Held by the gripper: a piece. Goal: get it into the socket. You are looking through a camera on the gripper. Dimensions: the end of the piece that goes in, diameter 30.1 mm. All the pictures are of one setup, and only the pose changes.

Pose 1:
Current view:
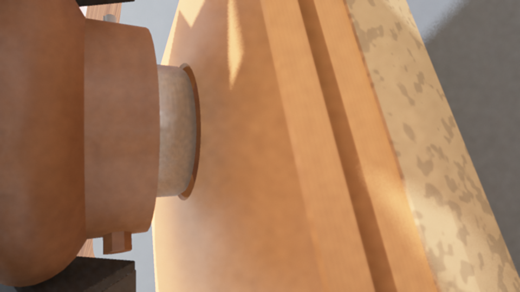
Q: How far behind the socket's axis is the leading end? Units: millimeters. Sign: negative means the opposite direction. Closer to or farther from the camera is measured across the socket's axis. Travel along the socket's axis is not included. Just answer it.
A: 0
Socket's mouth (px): (181, 132)
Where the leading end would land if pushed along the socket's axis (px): (181, 131)

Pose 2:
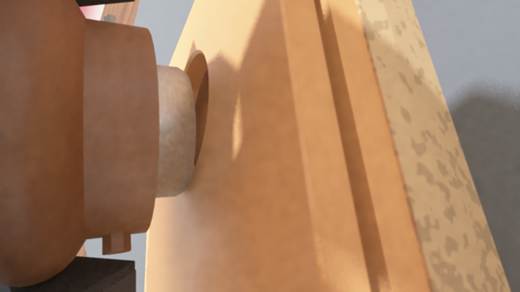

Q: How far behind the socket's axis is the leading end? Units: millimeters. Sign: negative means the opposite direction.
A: -2
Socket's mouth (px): (187, 116)
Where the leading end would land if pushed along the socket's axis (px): (187, 133)

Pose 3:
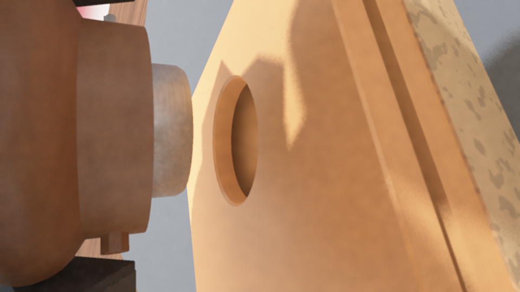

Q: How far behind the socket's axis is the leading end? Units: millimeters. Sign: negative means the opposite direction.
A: 1
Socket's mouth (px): (231, 140)
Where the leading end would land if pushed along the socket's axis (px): (229, 131)

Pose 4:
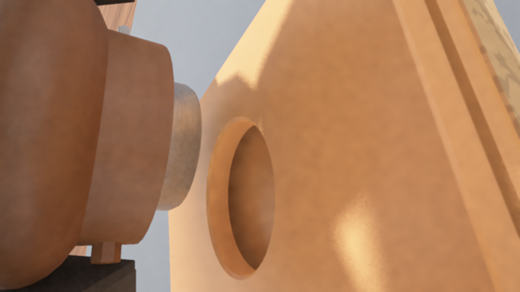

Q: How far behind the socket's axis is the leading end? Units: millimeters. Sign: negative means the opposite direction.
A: 17
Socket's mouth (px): (233, 195)
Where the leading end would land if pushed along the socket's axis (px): (206, 149)

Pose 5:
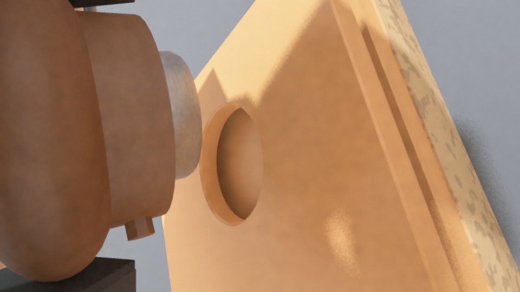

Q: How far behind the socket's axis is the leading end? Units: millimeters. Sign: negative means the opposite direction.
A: 1
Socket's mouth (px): (226, 163)
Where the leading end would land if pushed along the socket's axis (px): (224, 118)

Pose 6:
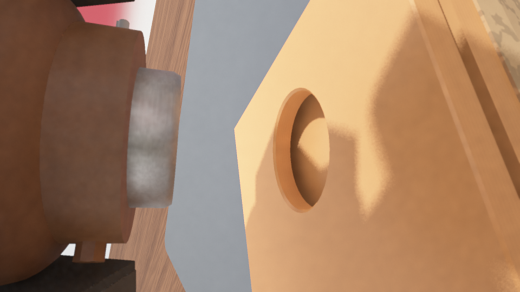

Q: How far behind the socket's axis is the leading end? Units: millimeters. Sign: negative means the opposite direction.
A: -1
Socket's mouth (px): (296, 150)
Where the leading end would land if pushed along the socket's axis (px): (298, 140)

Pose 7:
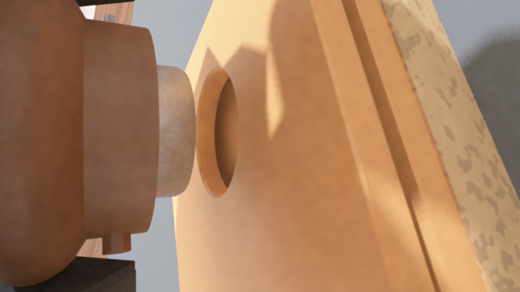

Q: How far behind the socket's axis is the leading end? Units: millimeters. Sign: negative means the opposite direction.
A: 0
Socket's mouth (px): (213, 132)
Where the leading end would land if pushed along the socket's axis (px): (213, 132)

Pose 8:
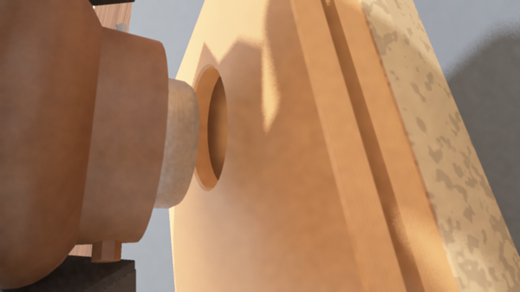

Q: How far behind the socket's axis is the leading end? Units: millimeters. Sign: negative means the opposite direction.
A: -3
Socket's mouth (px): (205, 128)
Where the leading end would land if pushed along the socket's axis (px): (208, 144)
